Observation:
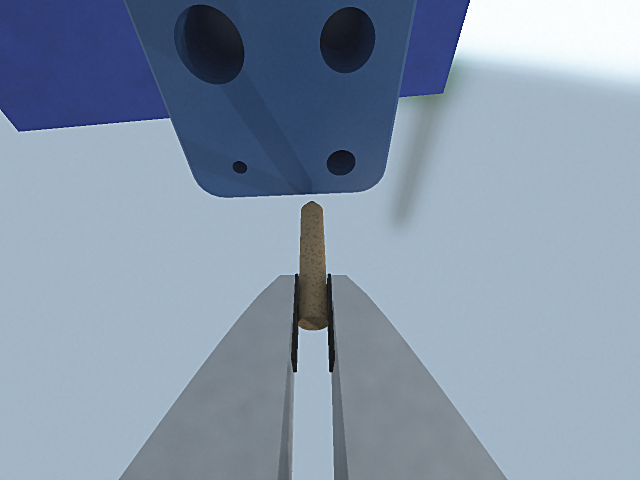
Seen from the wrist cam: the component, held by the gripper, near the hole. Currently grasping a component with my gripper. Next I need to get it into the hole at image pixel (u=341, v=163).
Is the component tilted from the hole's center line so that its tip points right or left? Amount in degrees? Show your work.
Tip at (311, 202)
30 mm back along its center line: (312, 266)
If it were straight, that would be at (314, 265)
The difference has a component of 2.3 px left
At about 3.26 px/mm, that's 2.3 / 3.26 = 0.7 mm
Its tail end leans asin(0.7 / 30) = 1° that way, so its tip points right
=> right, 1 degree
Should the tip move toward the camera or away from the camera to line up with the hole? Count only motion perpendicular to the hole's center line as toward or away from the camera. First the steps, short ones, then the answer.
Tip at (311, 202), hole at (341, 163)
Gap along the axis ≈ 1.3 mm
Pushed straight in, it lands at (311, 200)
Its miss has a component of 33.3 px away from the camera
Scale that way ≈ 2.29 px/mm
Offset = 33.3 / 2.29 = 14.5 mm
=> toward
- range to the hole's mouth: 10.0 cm
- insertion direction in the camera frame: [-0.03, -0.73, 0.68]
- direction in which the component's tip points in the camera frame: [-0.01, -0.74, 0.67]
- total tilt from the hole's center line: 1 degree
